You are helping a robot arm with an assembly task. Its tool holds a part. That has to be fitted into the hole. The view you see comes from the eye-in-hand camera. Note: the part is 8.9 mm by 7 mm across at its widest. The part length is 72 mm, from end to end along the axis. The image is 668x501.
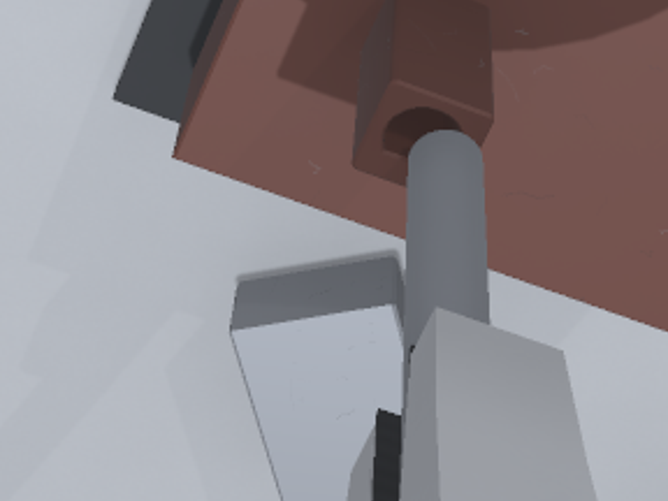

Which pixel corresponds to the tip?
(445, 162)
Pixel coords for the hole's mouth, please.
(422, 143)
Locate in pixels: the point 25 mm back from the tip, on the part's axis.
(446, 282)
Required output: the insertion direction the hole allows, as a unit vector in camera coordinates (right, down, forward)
[0.00, -0.42, 0.91]
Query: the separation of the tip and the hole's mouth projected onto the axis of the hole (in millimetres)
0.3 mm
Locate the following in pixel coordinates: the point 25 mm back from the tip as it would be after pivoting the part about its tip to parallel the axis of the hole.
(444, 290)
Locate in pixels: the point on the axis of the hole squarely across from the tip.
(422, 144)
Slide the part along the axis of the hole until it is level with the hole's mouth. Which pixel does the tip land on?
(445, 161)
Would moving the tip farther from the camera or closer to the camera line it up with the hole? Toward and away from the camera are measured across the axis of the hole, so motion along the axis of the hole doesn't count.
Closer
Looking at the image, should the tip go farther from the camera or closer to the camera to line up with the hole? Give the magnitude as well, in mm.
Closer, 2.4 mm
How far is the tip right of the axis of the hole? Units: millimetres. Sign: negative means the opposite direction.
2.8
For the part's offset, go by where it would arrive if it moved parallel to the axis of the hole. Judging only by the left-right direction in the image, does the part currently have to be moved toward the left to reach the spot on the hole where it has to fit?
Yes
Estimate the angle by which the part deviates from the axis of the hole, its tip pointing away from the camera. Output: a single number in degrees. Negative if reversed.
2
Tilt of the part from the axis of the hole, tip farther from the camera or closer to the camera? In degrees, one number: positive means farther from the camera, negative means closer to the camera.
2
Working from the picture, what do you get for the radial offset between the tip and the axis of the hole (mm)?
3.7 mm
